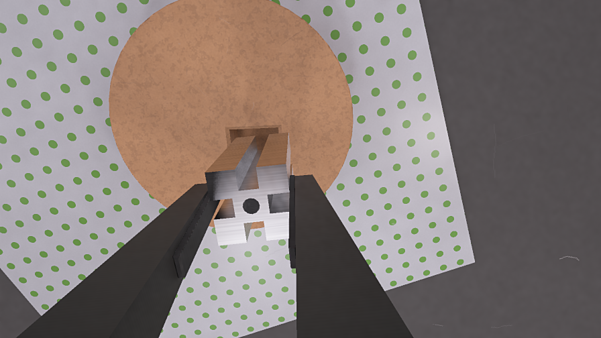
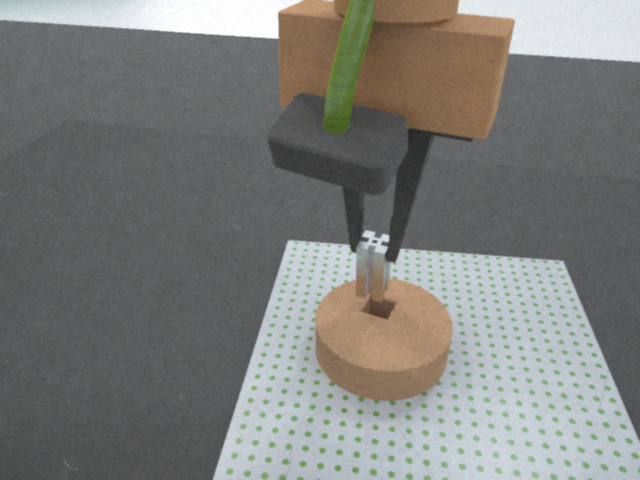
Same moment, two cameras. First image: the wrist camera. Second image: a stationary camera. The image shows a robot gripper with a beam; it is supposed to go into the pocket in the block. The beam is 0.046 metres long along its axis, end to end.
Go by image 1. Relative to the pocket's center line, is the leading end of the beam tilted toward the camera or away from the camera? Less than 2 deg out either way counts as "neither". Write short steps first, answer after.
If it were straight, the beam would be seen about 20° from end-on
It's seen about 15° from end-on
Its back end leans 20 - 15 = 5° toward the camera, so its leading end points away from the camera
=> Away
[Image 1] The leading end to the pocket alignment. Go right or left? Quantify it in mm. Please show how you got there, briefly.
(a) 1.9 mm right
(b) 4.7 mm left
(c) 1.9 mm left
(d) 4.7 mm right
Leading end at (265,160), pocket at (255,152)
Gap along the axis ≈ 14.5 mm
Pushed straight in, it lands at (267,149)
Its miss has a component of 11.0 px right
Scale that way ≈ 2.35 px/mm
Offset = 11.0 / 2.35 = 4.7 mm
=> b
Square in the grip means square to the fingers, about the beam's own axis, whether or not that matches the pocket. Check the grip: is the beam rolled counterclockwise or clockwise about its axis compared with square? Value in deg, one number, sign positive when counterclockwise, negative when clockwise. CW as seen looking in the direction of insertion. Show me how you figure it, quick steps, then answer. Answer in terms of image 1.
Across its leading end, its midline runs from (240,163) to (291,157)
Square in the fingers, that would run from (240,162) to (291,158)
So it's rolled about 1° counterclockwise
=> 1
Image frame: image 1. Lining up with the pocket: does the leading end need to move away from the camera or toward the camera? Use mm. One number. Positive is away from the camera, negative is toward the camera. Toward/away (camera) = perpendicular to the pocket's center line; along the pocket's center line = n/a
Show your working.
Image 1: leading end at (265,160), pocket at (255,152)
Image 2: leading end at (372,290), pocket at (378,305)
Let g be the gap along the axis, d the offset away from image 1's camera, and s the offset to the right in image 1
s ≈ 4.7 mm
In image 1 it looks 1.7 mm out along the axis: 0.33 g + 0.94 d - 0.05 s = 1.7
In image 2 it looks 11.1 mm out along the axis: 0.76 g + 0.54 d + 0.37 s = 11.1
Solving: g = 14.5 mm, d = -3.0 mm
=> 3.0
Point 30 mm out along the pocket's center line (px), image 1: (247,180)
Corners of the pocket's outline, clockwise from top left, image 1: (228,130), (278,128), (281,173), (234,176)
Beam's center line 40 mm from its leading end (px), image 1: (254,197)
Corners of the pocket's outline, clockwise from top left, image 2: (370,294), (396,301), (387,318), (361,310)
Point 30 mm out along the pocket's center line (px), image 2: (381,274)
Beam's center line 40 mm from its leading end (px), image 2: (374,248)
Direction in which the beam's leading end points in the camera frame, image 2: [0.03, 0.78, 0.63]
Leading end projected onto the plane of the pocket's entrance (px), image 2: (371,305)
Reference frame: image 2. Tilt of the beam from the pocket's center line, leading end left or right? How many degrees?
Right, 1 deg
